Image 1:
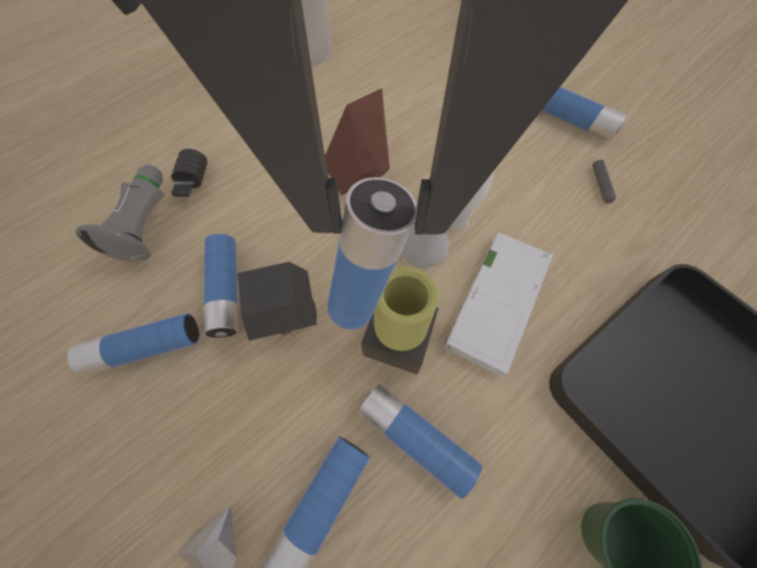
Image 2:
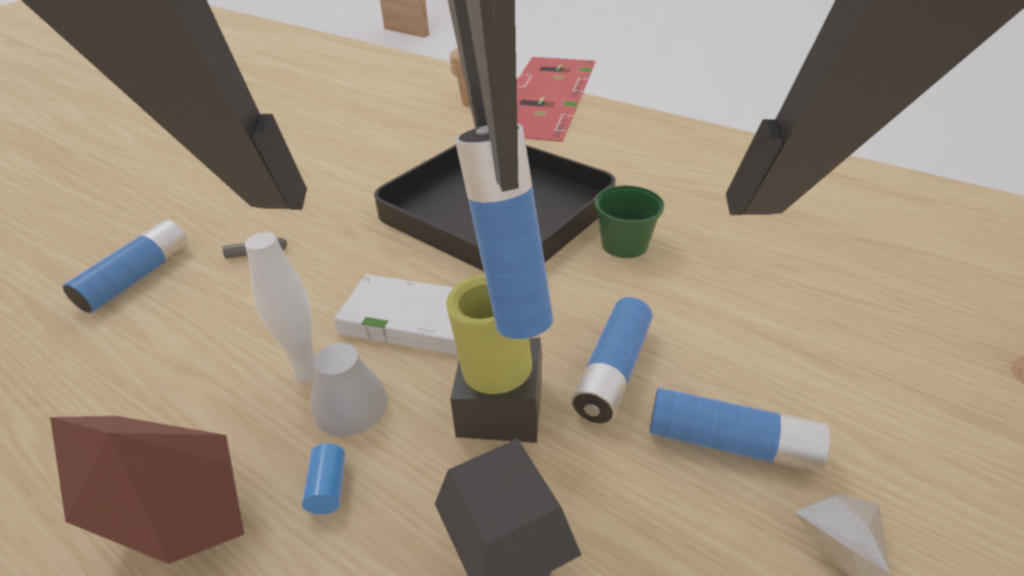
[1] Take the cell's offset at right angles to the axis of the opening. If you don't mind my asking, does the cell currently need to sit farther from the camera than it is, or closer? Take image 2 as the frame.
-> farther
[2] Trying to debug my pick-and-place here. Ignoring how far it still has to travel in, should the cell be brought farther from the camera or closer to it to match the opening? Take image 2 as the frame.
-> Farther
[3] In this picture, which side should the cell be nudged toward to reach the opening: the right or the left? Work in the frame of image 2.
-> It should be nudged toward the left.
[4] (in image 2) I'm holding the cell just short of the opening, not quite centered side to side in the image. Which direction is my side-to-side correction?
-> Leftward.
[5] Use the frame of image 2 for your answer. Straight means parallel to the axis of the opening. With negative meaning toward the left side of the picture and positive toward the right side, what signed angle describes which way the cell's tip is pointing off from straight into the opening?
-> +2°
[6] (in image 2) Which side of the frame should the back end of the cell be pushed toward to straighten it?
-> Right
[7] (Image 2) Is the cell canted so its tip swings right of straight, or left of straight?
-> Right
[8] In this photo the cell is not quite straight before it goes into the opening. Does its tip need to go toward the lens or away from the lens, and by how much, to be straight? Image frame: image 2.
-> Away from the lens, 11°
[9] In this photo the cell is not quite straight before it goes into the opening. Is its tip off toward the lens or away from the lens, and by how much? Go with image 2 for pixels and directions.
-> Toward the lens, 11°
